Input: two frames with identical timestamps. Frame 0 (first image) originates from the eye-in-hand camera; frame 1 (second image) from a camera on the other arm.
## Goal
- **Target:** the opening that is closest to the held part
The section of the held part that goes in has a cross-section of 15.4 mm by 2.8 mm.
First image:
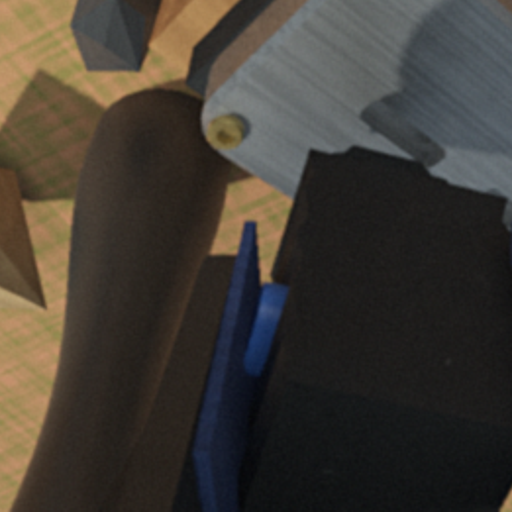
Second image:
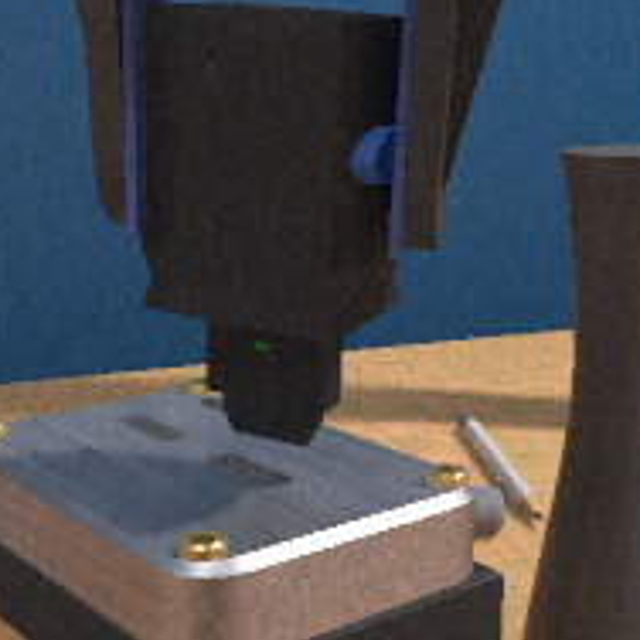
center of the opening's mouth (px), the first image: [403, 134]
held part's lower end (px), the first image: [385, 158]
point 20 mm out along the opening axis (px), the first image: [416, 215]
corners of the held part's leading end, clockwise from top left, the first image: [352, 144], [422, 162], [418, 172], [348, 154]
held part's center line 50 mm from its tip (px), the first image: [386, 409]
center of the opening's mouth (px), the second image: [248, 469]
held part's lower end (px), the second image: [271, 436]
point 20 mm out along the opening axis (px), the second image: [242, 336]
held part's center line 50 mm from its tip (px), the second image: [280, 81]
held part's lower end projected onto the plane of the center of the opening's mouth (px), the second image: [272, 468]
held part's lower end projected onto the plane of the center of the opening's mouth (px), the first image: [383, 140]

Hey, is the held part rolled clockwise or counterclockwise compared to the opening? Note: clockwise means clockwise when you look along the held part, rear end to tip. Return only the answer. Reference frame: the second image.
counterclockwise

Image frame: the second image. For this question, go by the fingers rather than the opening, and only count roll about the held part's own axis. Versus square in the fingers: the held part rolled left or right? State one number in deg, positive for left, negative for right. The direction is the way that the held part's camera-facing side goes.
17

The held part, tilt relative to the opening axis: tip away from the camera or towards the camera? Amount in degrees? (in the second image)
away, 5°

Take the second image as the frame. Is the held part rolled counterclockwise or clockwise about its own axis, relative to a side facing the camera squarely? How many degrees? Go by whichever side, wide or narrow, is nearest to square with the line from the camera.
clockwise, 28°

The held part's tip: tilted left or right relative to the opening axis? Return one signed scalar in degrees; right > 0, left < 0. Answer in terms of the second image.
-3

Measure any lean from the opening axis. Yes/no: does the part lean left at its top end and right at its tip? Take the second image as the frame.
no
